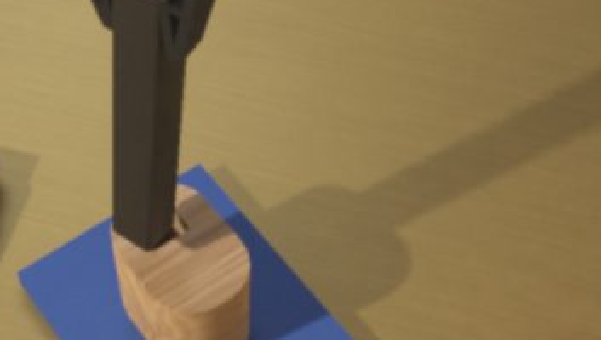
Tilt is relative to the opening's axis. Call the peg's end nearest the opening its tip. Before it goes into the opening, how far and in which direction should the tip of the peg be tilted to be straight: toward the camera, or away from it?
2° away from the camera

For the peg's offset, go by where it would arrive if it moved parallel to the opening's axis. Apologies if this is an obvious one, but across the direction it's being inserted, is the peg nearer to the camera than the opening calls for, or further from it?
nearer

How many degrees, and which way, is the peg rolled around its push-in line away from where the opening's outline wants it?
20° counterclockwise.

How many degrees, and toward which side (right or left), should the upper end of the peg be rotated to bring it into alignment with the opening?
5° to the left

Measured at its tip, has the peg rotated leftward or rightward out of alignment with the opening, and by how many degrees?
Leftward, 5°

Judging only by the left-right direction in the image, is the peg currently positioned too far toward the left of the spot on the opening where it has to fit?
Yes

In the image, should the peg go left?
No

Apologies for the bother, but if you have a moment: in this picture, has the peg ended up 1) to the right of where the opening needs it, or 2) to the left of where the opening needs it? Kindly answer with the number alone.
2
